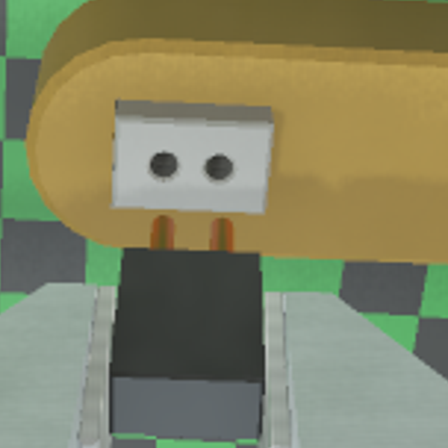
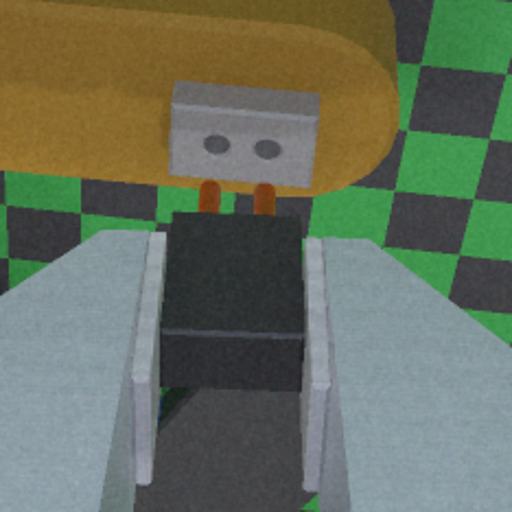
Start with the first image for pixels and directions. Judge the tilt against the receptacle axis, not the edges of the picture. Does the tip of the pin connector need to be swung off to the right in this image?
No.

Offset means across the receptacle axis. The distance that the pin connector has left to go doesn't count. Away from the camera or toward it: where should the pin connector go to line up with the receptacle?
Toward it

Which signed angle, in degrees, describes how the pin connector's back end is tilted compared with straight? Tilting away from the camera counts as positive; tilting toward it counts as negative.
+6°

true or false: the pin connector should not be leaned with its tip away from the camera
false

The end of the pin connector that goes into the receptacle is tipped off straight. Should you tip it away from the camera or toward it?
away
